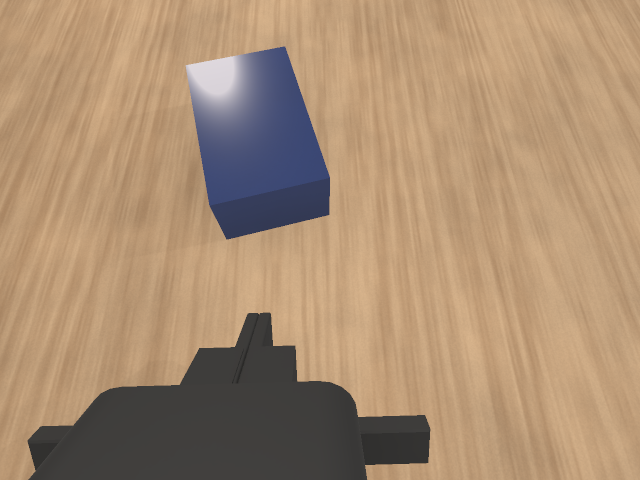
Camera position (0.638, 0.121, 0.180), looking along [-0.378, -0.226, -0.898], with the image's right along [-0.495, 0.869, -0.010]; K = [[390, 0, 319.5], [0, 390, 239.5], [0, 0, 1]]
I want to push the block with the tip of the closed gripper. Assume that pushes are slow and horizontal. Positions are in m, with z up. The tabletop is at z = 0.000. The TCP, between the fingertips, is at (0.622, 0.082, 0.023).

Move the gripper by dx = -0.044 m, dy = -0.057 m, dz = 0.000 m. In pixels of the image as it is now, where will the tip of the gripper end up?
(211, 197)

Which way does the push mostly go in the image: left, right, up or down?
up

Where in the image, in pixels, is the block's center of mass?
(256, 139)

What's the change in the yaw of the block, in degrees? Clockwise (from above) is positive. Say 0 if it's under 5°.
13

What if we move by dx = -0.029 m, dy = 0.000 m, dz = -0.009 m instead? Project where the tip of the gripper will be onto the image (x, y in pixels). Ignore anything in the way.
(300, 286)
